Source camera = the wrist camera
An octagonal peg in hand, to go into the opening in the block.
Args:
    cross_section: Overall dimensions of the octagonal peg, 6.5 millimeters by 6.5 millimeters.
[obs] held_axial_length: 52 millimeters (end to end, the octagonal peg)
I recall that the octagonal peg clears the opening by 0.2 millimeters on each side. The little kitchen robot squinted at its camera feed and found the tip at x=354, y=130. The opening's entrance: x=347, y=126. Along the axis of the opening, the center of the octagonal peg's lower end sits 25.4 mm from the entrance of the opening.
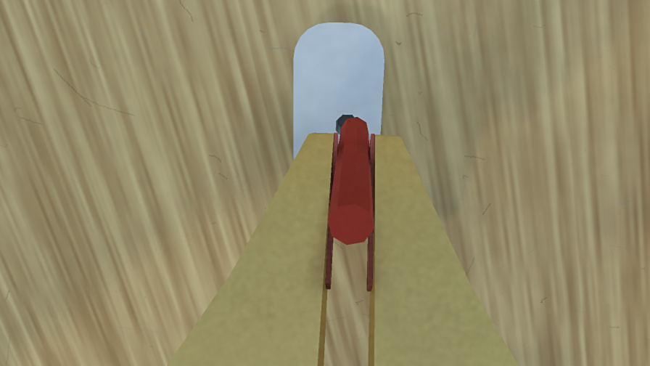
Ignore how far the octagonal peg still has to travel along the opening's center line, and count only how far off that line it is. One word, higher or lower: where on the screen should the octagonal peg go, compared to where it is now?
lower

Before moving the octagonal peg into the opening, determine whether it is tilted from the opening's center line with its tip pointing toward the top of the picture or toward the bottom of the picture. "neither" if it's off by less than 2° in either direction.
up

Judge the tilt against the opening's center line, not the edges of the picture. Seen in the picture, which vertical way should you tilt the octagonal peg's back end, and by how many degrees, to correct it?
Up, 5°
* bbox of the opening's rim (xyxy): [335, 114, 358, 137]
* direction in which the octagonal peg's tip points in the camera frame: [0.07, -0.37, 0.93]
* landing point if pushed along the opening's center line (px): x=355, y=114
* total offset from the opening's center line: 4 mm
